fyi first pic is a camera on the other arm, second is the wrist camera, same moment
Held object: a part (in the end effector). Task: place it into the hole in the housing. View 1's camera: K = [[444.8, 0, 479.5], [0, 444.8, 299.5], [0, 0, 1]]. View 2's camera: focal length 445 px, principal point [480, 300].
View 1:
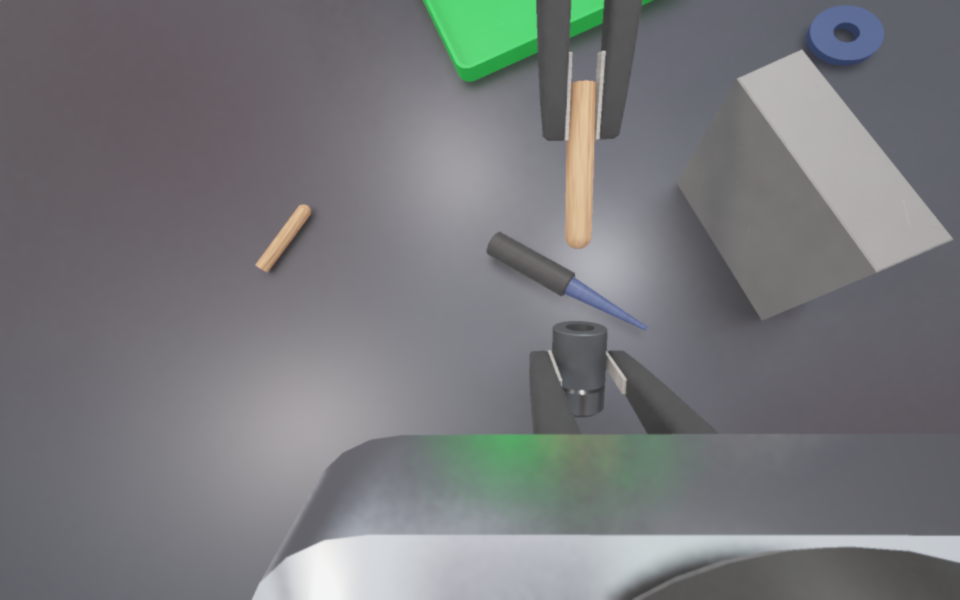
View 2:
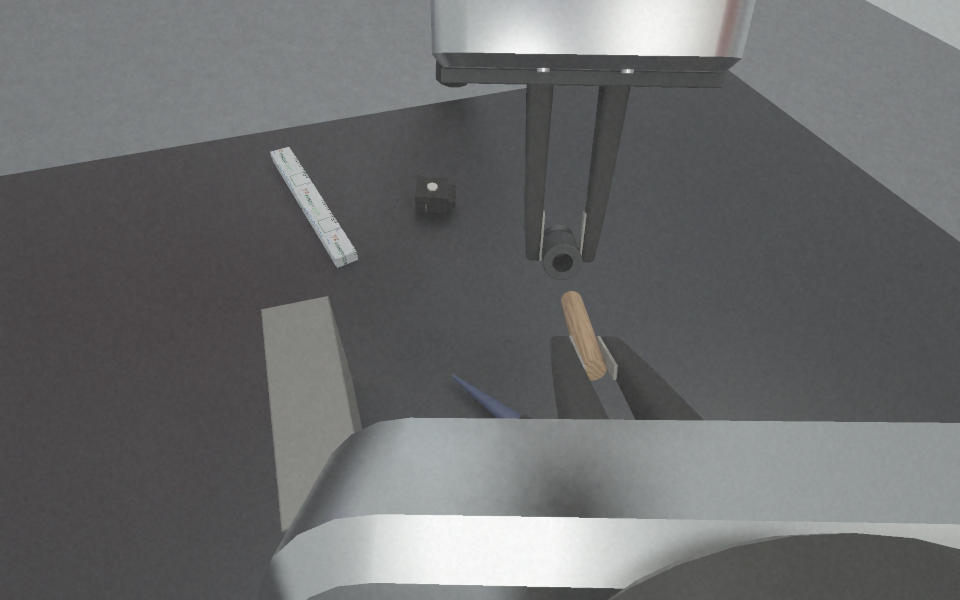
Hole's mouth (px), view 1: [579, 327]
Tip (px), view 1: [578, 248]
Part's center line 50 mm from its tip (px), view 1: [581, 99]
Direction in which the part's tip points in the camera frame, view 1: [0.03, 0.97, 0.22]
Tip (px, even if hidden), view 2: [570, 296]
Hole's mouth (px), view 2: [562, 262]
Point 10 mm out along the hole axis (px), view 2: [564, 271]
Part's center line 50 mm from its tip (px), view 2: [590, 361]
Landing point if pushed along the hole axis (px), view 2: [563, 270]
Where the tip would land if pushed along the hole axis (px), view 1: [575, 324]
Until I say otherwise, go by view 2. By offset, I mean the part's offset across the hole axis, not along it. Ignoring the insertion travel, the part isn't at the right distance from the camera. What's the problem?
It's too far from the camera.
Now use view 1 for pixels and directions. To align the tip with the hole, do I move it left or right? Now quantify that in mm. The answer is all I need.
Right, 2 mm
